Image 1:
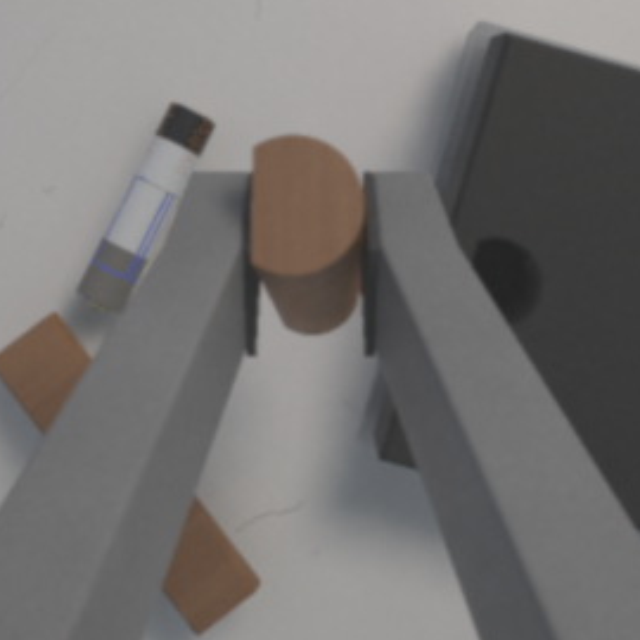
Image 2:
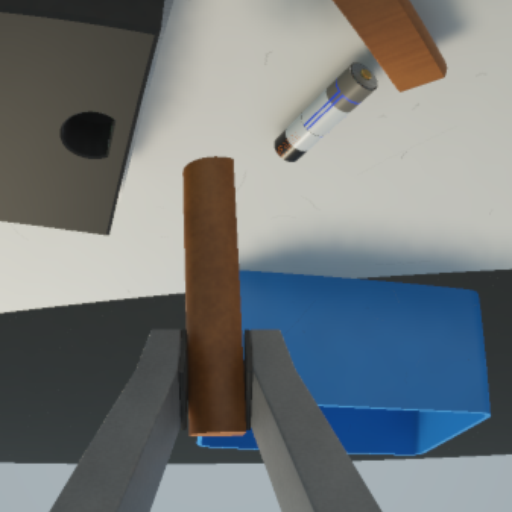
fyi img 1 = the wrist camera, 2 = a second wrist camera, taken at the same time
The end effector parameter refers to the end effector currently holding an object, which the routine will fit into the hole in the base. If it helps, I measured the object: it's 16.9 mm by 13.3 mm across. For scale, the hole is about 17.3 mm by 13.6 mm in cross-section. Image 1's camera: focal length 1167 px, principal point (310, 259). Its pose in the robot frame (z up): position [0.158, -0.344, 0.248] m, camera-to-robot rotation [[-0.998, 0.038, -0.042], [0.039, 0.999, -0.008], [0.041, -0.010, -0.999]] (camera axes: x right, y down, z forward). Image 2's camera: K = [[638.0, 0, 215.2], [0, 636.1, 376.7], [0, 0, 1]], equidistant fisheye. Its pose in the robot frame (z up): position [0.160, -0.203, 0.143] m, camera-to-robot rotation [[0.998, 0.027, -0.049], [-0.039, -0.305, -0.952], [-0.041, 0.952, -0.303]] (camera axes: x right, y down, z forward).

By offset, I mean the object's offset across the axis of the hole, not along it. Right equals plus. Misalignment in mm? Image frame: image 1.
-34.1 mm
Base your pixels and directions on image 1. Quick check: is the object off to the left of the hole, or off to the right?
It's off to the left.
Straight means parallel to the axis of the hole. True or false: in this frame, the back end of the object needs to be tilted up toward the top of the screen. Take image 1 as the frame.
False
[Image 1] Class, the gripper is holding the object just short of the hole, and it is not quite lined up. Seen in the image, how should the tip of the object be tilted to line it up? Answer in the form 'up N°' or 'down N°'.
up 17°
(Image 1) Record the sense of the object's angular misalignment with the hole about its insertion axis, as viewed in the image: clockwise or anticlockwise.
anticlockwise
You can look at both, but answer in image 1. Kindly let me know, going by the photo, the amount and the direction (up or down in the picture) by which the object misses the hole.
Up, 1.8 mm
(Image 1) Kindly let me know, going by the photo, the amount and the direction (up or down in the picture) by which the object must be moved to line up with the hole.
Down, 1.8 mm
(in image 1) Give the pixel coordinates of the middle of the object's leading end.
(312, 287)
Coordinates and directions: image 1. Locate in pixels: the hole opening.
(493, 285)
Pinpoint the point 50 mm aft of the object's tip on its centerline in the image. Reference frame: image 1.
(299, 234)
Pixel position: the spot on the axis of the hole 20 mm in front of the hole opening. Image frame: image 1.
(511, 304)
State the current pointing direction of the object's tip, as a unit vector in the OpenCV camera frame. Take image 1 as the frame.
[0.04, 0.17, 0.99]
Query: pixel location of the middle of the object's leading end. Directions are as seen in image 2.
(214, 171)
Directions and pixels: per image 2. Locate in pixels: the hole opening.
(92, 136)
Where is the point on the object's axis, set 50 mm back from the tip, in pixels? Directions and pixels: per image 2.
(221, 356)
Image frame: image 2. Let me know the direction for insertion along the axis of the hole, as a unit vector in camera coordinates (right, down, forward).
[0.00, -0.90, 0.44]
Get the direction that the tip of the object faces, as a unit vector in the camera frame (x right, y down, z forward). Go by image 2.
[-0.04, -0.99, 0.15]
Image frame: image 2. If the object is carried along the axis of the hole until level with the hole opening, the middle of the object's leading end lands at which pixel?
(214, 137)
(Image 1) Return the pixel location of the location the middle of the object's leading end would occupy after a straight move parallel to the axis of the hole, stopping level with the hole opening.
(312, 276)
